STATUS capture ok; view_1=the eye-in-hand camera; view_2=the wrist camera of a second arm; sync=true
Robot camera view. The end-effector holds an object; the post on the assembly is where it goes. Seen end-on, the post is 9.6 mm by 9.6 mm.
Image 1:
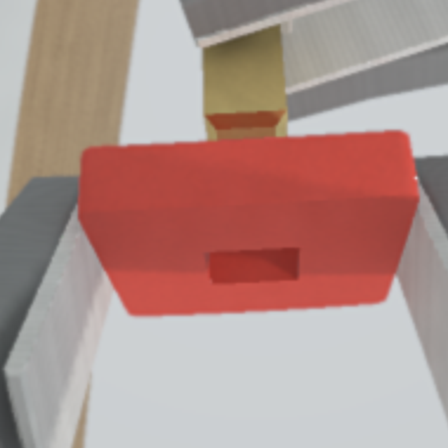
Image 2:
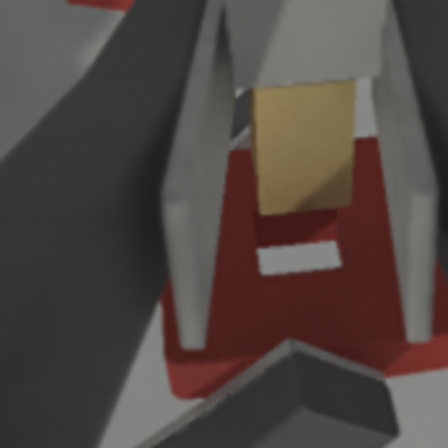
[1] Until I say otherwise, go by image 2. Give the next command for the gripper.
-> It's lined up and straight, so guide it straight on.
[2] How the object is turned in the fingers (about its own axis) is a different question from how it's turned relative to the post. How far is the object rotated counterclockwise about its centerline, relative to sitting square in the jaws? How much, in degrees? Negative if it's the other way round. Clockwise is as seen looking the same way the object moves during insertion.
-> 0.0
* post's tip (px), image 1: (247, 142)
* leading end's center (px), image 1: (250, 207)
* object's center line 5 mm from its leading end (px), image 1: (252, 248)
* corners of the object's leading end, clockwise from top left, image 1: (78, 145), (411, 127), (379, 252), (129, 265)
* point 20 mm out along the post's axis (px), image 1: (255, 306)
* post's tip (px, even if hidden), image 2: (299, 187)
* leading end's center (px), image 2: (300, 237)
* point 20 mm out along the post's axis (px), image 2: (300, 298)
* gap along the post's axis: 8 mm
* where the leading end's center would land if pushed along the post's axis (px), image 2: (299, 187)
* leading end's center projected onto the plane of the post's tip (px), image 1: (247, 142)
